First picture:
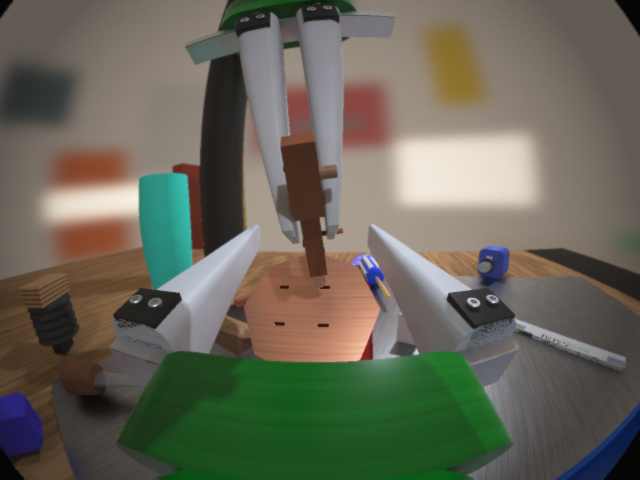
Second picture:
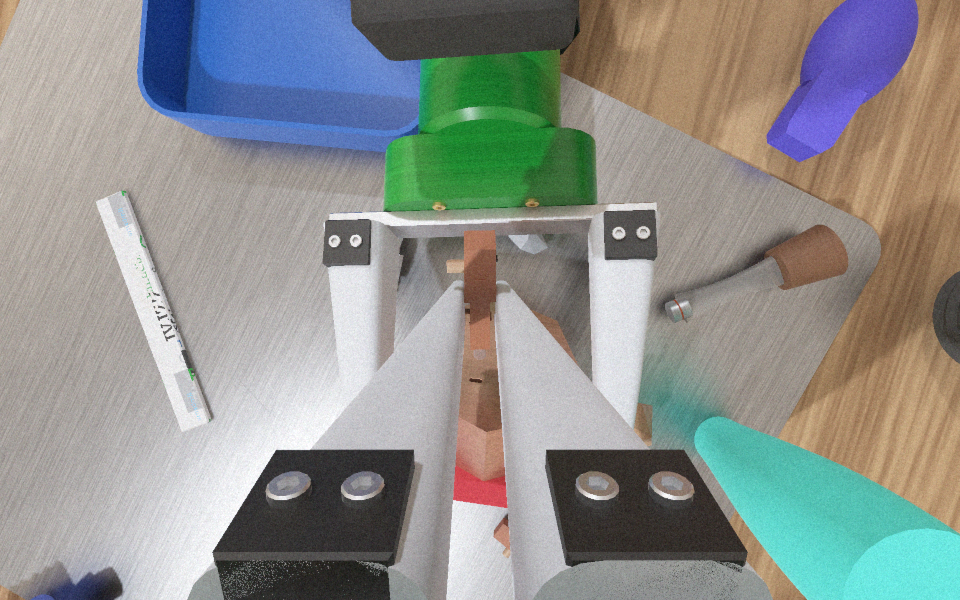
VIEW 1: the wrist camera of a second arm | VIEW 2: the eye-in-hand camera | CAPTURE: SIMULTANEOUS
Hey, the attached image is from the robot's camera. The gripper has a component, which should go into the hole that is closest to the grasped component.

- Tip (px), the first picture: [320, 287]
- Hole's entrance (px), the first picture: [324, 287]
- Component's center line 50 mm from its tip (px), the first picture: [305, 189]
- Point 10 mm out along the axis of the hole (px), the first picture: [322, 277]
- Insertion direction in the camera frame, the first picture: [0.12, 0.62, 0.77]
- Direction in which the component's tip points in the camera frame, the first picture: [0.11, 0.71, 0.69]
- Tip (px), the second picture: [479, 359]
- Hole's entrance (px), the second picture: [475, 380]
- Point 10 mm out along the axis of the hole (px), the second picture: [476, 364]
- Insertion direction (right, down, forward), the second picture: [-0.02, 0.67, 0.74]
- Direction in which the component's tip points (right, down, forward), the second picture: [0.00, 0.58, 0.82]
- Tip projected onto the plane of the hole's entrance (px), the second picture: [479, 372]
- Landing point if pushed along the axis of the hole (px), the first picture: [322, 294]
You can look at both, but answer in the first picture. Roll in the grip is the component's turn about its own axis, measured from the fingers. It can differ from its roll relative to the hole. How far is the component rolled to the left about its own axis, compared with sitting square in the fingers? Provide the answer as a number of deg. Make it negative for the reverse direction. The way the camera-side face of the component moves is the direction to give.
-2
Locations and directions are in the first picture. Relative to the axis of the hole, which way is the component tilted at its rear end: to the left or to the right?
Right
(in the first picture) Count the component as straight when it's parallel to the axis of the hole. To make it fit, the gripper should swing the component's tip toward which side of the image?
Right
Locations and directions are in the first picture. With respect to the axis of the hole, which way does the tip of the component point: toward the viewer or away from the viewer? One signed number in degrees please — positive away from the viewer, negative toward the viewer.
-7
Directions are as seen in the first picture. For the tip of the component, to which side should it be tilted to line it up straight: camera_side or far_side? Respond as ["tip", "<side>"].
["tip", "far_side"]
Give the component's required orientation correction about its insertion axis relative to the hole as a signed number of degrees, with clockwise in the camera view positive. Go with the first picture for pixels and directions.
9°
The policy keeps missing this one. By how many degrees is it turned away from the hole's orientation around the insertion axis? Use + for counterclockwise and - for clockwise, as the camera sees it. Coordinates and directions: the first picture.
9°
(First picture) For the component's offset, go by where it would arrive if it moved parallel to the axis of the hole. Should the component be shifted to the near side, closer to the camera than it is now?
No
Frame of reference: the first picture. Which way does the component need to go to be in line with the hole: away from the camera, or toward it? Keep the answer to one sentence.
It needs to go away from the camera.
